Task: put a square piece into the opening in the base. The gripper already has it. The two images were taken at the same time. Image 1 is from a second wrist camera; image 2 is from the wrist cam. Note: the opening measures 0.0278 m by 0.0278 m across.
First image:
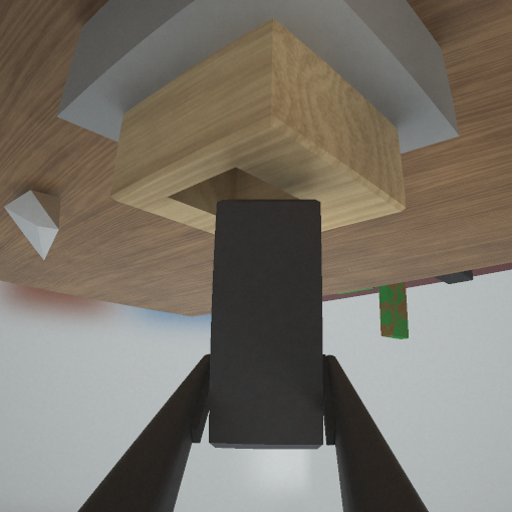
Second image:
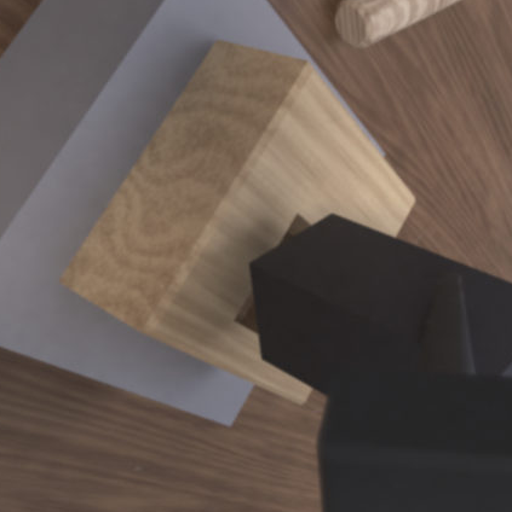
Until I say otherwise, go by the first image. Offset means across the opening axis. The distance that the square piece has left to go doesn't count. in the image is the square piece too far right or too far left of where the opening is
too far right

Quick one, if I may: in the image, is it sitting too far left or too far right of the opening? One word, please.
right

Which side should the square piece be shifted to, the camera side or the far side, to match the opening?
The far side, 11 mm.

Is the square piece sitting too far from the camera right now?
No

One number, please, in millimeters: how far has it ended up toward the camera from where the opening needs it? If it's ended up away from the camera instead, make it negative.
+11 mm
